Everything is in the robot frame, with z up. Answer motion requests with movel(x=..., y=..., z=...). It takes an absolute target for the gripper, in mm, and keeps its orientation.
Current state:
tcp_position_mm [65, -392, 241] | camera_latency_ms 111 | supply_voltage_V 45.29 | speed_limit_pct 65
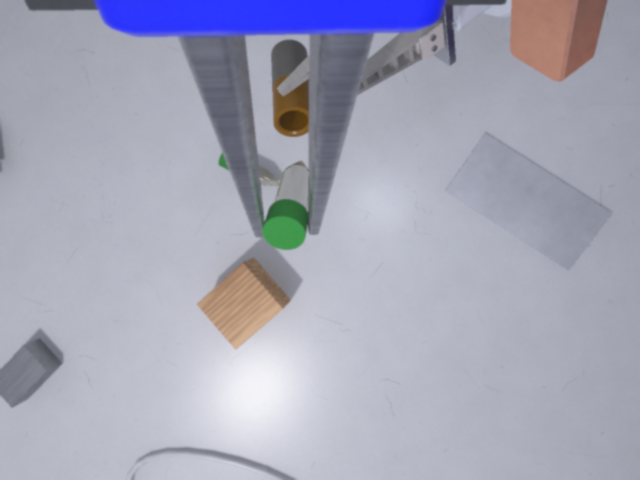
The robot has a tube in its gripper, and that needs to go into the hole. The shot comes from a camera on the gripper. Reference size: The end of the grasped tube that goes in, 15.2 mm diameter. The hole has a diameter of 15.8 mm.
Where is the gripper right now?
[65, -392, 241]
